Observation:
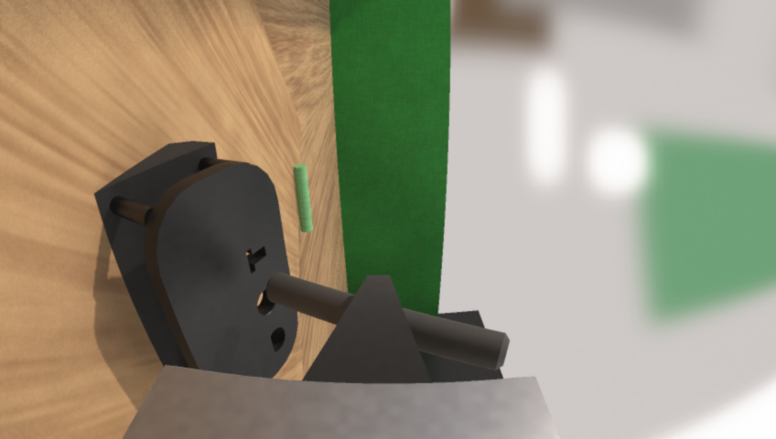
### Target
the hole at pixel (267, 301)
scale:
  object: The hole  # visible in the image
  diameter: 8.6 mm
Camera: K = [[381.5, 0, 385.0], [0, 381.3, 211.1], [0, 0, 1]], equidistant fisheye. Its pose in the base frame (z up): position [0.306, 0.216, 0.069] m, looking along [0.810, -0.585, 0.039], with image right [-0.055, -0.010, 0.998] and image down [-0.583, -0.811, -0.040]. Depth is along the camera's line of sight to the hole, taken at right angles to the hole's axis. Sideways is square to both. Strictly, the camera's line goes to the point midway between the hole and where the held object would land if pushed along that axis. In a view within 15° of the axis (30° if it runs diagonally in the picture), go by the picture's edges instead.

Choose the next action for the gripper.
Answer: Move the gripped round peg 4.8 mm down in the image and 13.0 mm farther from the camera. Then guide it straight in.

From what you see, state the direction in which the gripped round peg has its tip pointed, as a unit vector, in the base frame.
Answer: [0.46, -0.08, -0.89]

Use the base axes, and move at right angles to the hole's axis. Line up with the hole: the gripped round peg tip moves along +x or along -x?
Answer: +x

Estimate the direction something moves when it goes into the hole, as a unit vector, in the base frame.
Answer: [0.46, -0.08, -0.89]

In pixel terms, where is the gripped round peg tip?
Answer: (273, 286)

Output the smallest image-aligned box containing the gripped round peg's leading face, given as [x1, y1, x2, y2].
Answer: [266, 275, 279, 296]

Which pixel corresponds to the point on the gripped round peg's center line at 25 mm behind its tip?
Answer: (355, 312)

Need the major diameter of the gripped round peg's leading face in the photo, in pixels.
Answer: 21

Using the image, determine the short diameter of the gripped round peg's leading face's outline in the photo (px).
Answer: 12

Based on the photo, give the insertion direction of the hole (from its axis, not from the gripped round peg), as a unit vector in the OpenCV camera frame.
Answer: [-0.91, -0.16, 0.38]

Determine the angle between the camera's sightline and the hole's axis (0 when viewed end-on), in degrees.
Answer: 53.7

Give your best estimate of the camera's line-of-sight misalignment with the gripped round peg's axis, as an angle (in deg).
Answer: 53.7

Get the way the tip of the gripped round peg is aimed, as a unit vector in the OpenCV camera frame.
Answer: [-0.91, -0.16, 0.38]

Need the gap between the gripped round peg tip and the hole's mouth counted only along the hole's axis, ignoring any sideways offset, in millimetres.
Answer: 9.6

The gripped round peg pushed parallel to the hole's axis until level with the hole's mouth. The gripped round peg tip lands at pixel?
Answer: (247, 276)

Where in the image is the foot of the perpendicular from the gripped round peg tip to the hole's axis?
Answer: (292, 311)
